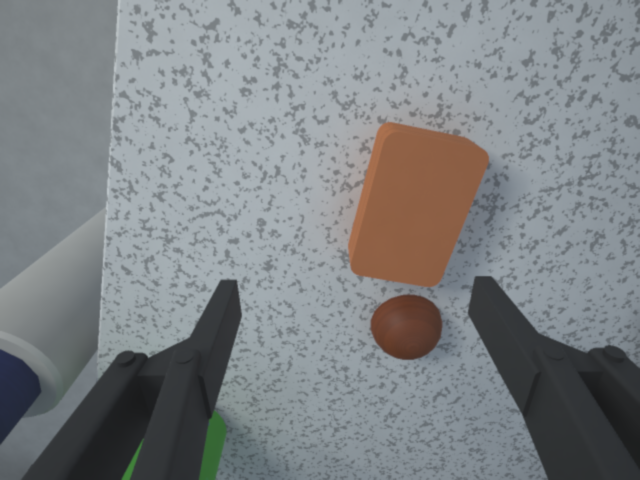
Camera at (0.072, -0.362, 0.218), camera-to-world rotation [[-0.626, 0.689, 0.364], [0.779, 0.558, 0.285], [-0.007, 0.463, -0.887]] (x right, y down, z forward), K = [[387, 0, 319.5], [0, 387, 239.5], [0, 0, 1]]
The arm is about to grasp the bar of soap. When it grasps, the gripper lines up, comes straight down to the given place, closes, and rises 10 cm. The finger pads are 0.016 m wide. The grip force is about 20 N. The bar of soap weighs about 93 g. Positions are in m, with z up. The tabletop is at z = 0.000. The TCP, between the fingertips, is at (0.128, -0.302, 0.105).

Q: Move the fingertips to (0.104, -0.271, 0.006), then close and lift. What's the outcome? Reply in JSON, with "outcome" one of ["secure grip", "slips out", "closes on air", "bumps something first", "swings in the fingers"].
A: {"outcome": "secure grip"}

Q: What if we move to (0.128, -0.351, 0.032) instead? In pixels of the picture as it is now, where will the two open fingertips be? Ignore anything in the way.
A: (184, 157) and (352, 154)

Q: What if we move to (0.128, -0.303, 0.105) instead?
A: (237, 297) and (469, 294)
